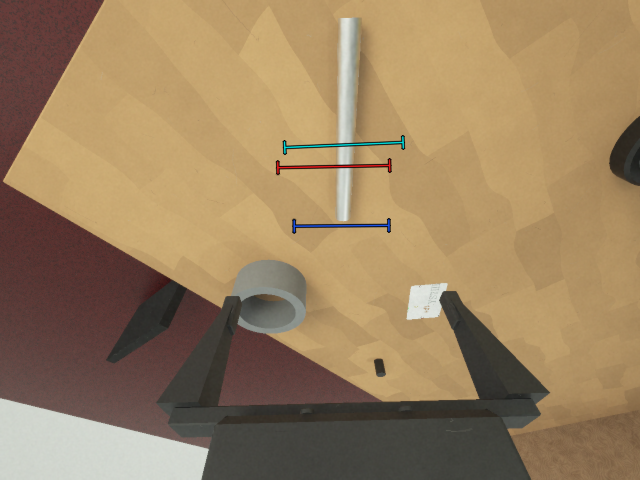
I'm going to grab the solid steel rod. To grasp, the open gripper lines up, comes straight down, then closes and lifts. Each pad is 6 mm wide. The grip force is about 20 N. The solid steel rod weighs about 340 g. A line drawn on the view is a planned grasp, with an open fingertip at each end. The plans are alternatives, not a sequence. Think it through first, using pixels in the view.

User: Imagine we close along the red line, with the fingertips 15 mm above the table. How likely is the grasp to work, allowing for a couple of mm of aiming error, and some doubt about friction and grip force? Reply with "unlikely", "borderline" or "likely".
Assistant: Open fingertips: (277, 167) and (389, 165)
Way in: clear.
The fingers overlap it by 2 mm from their tips.
They only catch its edge, so the first finger pushes it aside.
Answer: unlikely

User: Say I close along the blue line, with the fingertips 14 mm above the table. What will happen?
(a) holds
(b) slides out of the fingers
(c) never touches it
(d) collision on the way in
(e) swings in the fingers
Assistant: Open fingertips: (294, 226) and (388, 225)
Way in: clear.
Between the pads: nothing. They close 6 mm to the side of it.
Answer: c
